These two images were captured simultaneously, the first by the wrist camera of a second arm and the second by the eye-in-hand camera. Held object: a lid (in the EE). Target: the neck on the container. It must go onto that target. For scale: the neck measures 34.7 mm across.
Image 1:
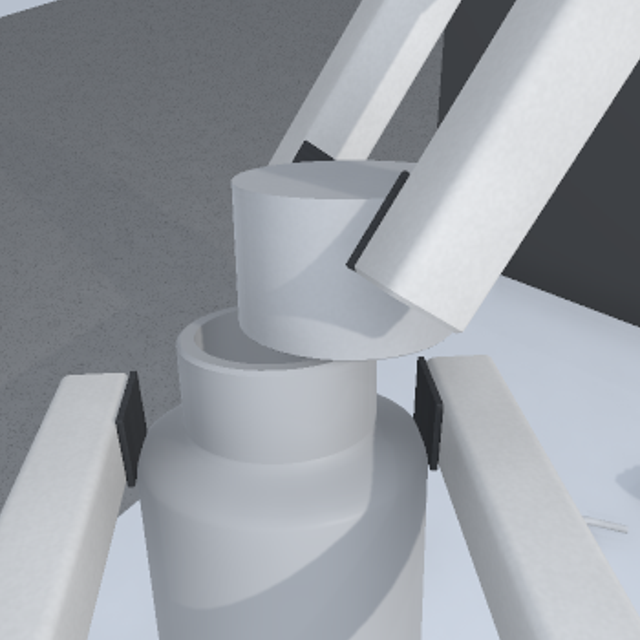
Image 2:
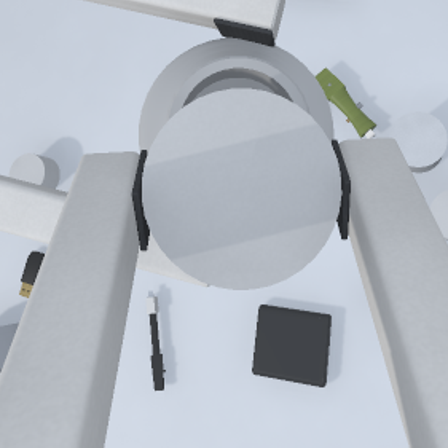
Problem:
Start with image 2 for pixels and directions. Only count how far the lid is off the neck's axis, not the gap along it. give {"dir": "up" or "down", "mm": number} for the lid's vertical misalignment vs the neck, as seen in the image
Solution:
{"dir": "down", "mm": 13.0}
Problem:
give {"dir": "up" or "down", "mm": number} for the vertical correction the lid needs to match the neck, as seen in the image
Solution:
{"dir": "up", "mm": 13.0}
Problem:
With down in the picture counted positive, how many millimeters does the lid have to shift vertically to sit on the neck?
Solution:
-13.0 mm
